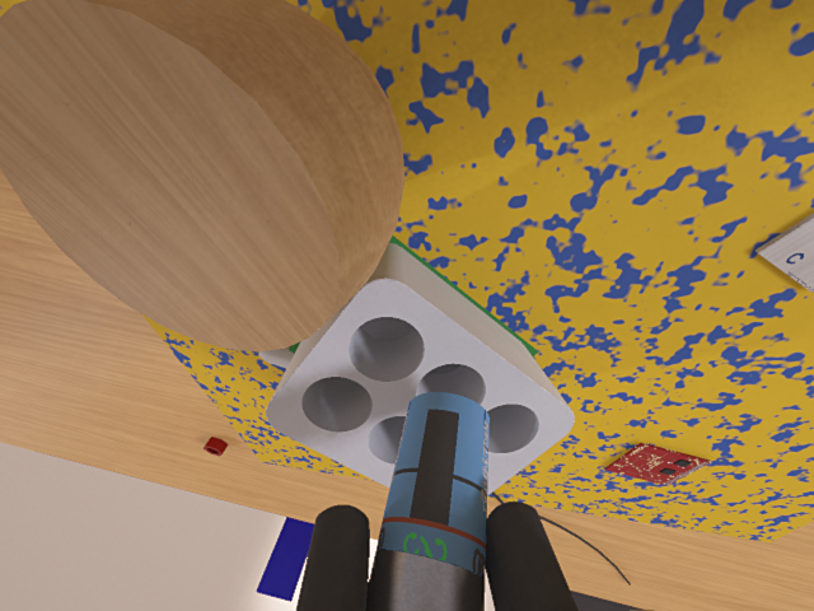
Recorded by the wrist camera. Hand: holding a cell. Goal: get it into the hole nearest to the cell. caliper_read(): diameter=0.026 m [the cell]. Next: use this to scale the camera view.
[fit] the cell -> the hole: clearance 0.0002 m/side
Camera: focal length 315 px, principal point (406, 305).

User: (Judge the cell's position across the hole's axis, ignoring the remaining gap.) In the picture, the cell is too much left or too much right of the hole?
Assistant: Too much left

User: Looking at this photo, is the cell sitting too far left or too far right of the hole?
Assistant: It's sitting too far left.

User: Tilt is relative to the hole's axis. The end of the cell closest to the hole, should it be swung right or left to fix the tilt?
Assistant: It should be swung left.

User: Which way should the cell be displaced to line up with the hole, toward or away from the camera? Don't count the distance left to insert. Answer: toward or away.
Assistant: away

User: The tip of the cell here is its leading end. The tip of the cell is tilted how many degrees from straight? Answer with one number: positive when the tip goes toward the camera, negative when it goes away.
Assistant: +17°
